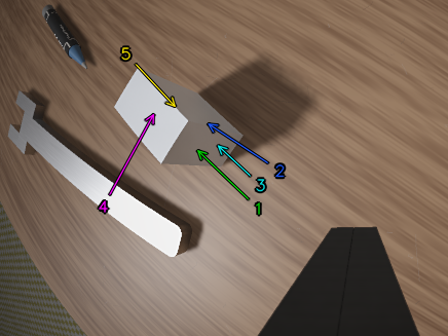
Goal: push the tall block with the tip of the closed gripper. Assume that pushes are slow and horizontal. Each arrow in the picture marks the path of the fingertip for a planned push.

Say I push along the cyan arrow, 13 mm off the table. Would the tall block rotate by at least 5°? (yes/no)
no
